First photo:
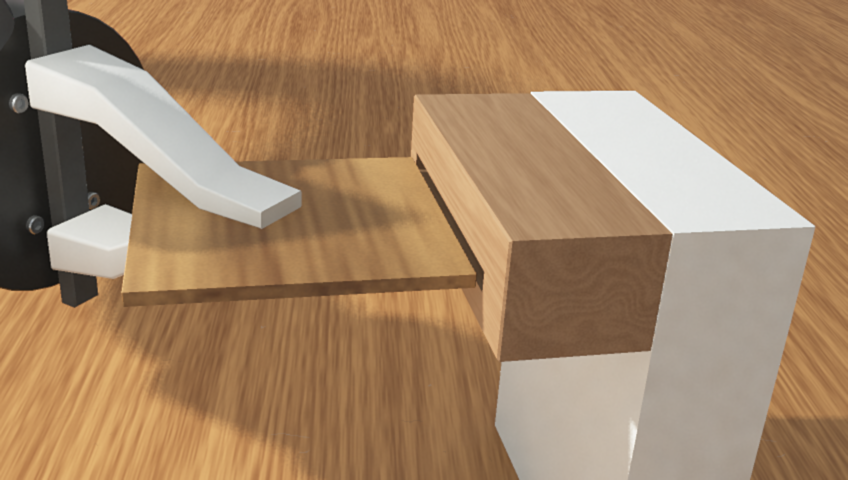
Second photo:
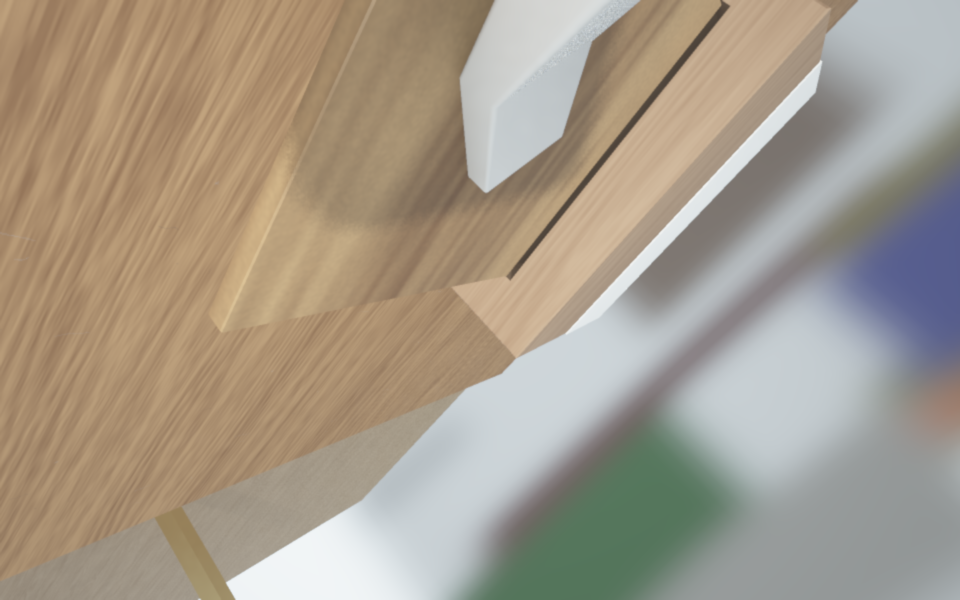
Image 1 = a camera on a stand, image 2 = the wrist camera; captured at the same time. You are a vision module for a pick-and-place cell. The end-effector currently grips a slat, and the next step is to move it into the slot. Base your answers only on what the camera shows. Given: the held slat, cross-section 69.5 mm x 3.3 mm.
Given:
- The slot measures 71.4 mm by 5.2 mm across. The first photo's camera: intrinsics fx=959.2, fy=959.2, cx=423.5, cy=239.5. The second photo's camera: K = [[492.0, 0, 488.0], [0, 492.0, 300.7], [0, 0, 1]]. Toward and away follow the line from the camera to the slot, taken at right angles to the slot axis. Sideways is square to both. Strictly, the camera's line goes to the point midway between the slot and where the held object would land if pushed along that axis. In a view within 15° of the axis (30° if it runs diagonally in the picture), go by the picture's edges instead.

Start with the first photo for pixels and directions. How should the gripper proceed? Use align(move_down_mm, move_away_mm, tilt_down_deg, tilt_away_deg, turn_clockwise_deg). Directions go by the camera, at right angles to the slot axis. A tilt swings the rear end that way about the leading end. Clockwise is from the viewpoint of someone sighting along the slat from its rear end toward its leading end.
align(-0.1, -0.1, 0, 0, 0)
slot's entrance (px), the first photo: (445, 213)
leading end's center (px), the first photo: (440, 214)
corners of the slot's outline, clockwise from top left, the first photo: (416, 152), (484, 271), (482, 293), (415, 169)
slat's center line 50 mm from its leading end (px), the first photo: (234, 221)
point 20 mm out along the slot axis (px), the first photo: (365, 216)
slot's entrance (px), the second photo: (595, 156)
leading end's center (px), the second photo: (593, 155)
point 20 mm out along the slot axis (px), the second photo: (560, 144)
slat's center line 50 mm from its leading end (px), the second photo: (467, 113)
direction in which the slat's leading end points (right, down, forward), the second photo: [0.51, -0.14, 0.85]
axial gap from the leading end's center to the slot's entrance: 1.3 mm
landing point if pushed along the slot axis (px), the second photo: (595, 156)
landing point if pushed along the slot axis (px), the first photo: (445, 214)
